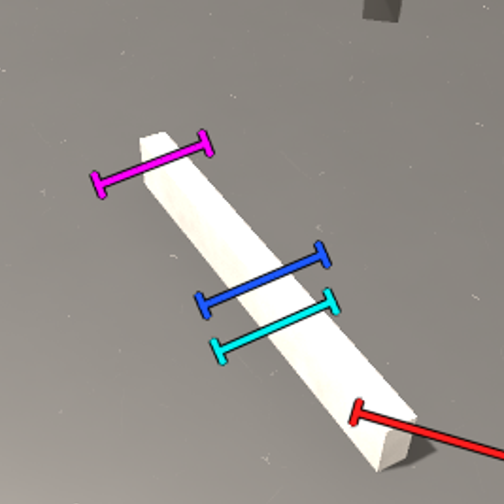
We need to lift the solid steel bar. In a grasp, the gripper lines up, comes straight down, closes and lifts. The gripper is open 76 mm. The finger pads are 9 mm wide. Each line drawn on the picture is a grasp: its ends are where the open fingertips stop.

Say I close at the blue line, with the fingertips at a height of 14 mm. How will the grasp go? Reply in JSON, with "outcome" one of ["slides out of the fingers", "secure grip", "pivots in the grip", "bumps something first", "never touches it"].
{"outcome": "secure grip"}
